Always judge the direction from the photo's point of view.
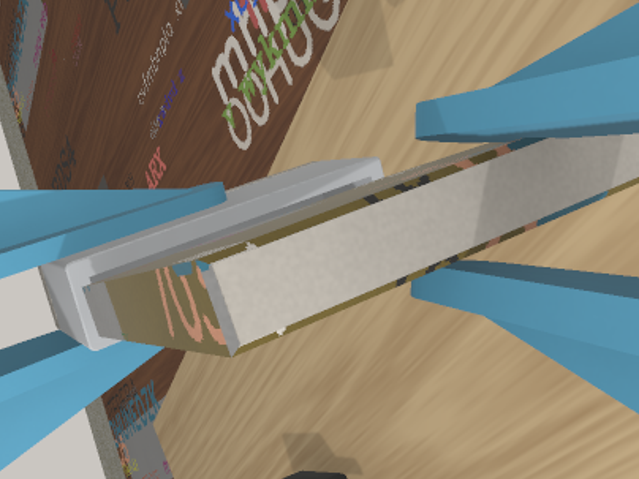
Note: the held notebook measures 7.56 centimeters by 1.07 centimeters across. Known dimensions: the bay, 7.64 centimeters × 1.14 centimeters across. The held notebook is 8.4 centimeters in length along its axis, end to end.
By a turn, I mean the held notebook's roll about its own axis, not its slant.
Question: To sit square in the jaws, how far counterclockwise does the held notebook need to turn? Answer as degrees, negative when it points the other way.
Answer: -19
